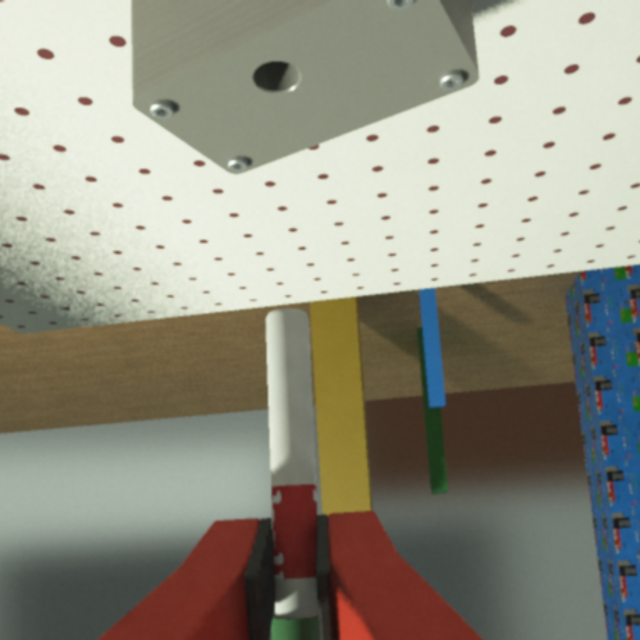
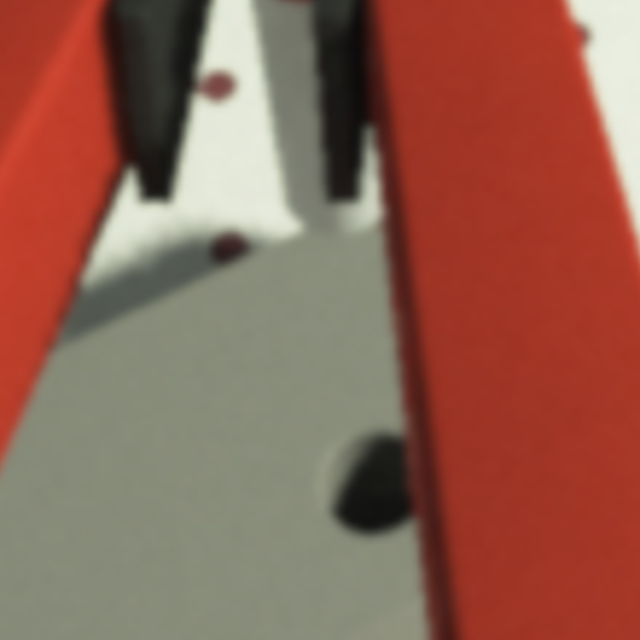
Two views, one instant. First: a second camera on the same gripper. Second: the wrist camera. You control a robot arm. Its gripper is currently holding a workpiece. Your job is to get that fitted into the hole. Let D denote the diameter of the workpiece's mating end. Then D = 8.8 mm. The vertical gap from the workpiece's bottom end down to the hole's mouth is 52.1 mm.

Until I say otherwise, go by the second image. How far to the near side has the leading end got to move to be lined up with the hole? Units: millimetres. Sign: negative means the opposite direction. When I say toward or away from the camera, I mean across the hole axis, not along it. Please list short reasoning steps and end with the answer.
The second image: leading end at (338, 190), hole at (374, 481)
The first image: leading end at (287, 314), hole at (277, 77)
Let g be the gap along the axis, d the offset away from the second image's camera, and s the offset to the right in the second image
s ≈ 1.3 mm
In the second image it looks 22.4 mm out along the axis: 0.38 g + 0.92 d - 0.01 s = 22.4
In the first image it looks 43.6 mm out along the axis: 0.8 g + 0.57 d + 0.16 s = 43.6
Solving: g = 52.3 mm, d = 2.8 mm
So: 2.8
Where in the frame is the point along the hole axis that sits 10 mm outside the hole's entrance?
(366, 438)
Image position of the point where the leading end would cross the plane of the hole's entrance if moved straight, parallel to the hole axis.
(383, 452)
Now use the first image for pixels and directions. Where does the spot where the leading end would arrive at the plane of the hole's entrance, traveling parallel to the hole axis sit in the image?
(274, 86)
